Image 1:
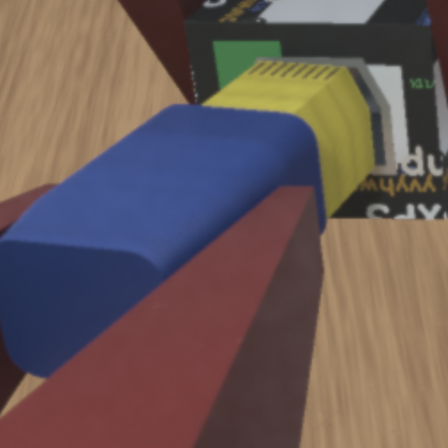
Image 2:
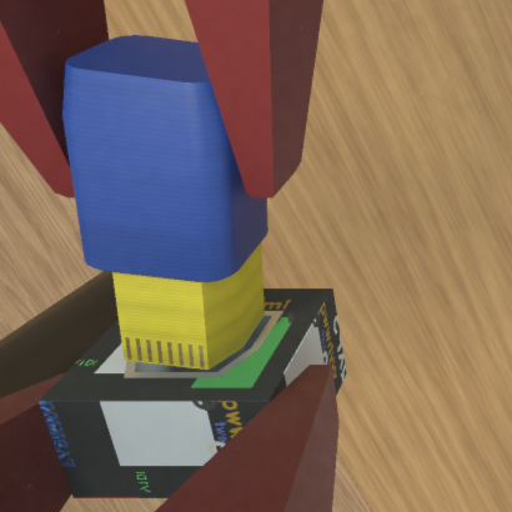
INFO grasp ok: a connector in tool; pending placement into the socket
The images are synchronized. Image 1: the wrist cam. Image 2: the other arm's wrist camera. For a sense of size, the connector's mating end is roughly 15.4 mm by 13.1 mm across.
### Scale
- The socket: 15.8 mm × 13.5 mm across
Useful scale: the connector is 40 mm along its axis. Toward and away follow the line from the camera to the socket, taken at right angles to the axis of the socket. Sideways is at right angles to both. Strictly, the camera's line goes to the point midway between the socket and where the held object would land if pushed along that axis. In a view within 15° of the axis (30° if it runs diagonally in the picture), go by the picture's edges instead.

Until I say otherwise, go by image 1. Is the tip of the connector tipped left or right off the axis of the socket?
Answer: Right
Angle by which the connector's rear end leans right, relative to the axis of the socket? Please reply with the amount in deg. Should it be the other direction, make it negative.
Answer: -6
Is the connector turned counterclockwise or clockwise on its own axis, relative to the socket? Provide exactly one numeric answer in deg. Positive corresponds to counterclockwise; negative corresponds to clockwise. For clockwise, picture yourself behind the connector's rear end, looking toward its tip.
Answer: 0
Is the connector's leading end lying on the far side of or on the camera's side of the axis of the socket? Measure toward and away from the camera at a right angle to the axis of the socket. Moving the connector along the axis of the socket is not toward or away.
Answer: Camera's side
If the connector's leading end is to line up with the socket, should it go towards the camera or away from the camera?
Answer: Away
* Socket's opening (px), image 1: (317, 116)
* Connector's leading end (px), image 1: (310, 112)
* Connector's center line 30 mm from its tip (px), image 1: (154, 253)
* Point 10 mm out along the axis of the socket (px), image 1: (285, 157)
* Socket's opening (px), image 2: (199, 342)
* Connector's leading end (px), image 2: (190, 336)
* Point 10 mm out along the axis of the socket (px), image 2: (183, 281)
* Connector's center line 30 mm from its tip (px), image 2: (171, 135)
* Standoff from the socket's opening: 2.1 mm
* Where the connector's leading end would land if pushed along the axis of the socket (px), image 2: (193, 349)
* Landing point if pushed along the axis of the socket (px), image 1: (316, 104)
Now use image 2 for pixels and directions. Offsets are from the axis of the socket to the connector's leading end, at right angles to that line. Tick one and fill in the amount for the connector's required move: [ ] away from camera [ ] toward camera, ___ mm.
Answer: Away from camera, 1.3 mm
